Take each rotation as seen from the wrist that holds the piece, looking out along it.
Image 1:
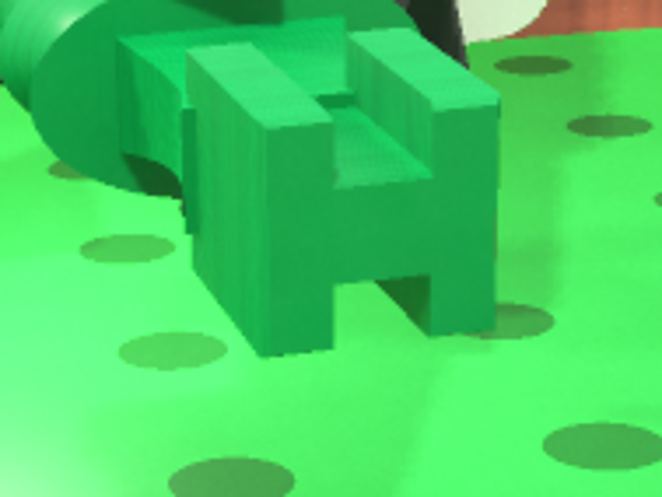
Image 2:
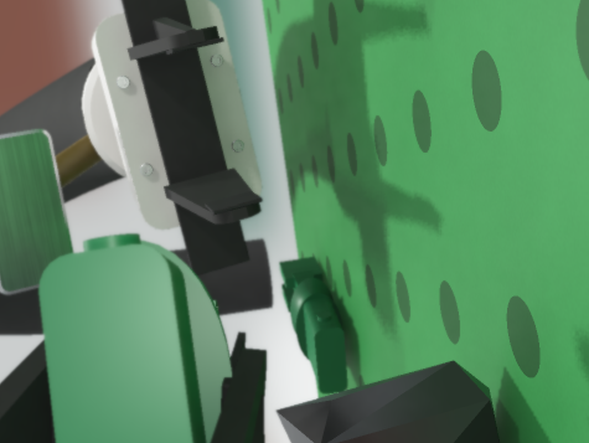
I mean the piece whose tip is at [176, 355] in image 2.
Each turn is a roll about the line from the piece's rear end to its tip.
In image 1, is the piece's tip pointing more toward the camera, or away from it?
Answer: toward
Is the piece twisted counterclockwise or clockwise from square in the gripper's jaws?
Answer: counterclockwise
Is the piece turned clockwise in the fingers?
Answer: no
